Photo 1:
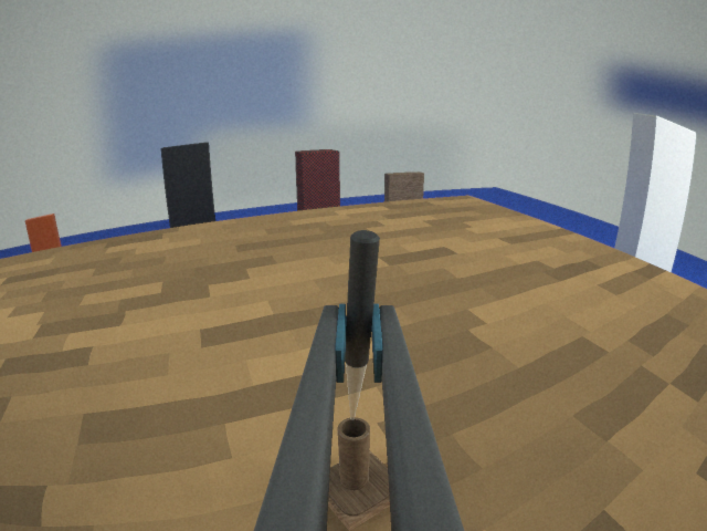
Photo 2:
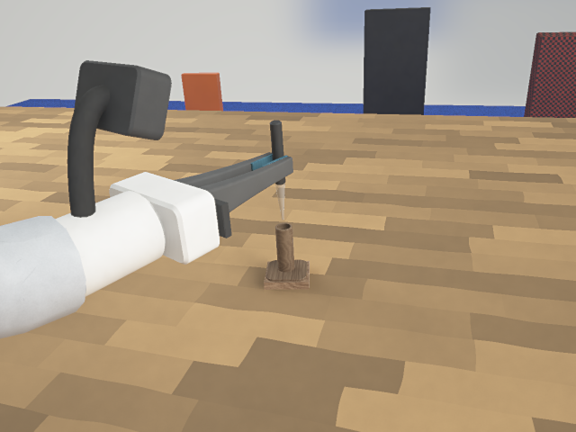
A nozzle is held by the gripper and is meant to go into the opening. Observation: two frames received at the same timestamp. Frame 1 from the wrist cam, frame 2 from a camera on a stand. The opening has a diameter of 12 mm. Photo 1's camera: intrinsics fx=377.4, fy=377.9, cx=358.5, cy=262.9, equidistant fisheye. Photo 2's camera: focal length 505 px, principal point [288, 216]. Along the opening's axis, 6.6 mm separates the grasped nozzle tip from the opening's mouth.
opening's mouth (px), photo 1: [353, 428]
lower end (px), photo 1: [352, 418]
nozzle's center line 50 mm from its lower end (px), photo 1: [358, 335]
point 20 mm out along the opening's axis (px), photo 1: [353, 397]
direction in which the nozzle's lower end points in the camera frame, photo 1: [-0.06, 0.89, 0.45]
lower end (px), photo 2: [282, 219]
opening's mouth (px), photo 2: [283, 226]
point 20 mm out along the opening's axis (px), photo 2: [282, 206]
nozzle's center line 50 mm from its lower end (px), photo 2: [279, 168]
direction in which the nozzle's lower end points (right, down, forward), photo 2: [0.06, 0.86, 0.51]
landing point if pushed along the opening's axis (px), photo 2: [283, 226]
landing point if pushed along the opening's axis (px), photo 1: [352, 428]

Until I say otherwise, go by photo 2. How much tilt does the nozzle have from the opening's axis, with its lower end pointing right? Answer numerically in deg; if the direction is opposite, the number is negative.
+1

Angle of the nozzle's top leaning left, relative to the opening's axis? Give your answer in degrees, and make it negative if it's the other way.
+1

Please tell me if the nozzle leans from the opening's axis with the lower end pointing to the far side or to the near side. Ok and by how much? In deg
far side, 6 degrees

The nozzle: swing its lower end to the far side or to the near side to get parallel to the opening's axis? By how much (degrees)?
near side, 6 degrees
